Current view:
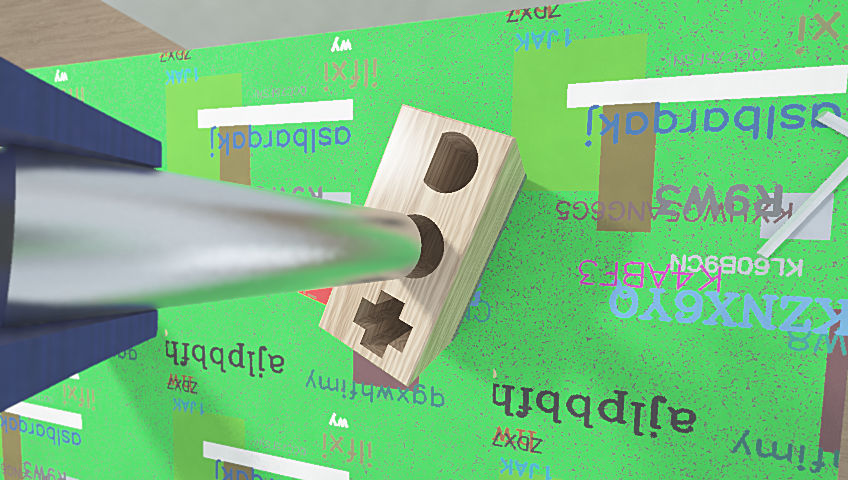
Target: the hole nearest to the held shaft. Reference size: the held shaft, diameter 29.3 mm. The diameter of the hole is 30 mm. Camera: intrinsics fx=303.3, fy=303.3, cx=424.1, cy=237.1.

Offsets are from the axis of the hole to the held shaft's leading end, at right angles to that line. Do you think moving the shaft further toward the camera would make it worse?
No
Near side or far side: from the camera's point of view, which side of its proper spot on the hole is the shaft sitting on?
Far side
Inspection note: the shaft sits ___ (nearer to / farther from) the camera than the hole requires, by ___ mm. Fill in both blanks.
Farther from, 4.2 mm
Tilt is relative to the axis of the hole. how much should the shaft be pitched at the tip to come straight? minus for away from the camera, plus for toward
-11°
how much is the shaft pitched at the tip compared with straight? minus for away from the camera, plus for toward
+11°
